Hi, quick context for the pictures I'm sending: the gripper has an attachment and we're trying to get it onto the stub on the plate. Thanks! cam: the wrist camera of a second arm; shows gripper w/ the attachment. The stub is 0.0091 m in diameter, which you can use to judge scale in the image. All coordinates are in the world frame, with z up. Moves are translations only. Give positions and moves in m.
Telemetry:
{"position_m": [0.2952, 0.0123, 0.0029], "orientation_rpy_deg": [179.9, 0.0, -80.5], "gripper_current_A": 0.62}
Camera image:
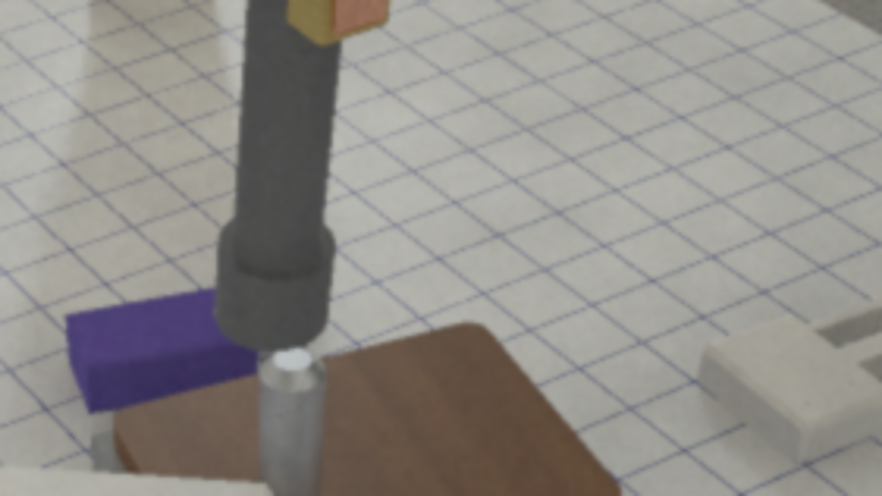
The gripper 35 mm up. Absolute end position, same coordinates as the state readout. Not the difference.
[0.2952, 0.0123, 0.0379]
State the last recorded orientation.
[179.9, 0.0, -80.5]
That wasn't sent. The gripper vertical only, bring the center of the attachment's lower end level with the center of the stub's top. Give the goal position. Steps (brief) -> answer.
Now at [0.2952, 0.0123, 0.0029]
Move by [0.0000, 0.0000, -0.0082]
x: 0.2952 + 0.0000 = 0.2952
y: 0.0123 + 0.0000 = 0.0123
z: 0.0029 - 0.0082 = -0.0053
=> [0.2952, 0.0123, -0.0053]
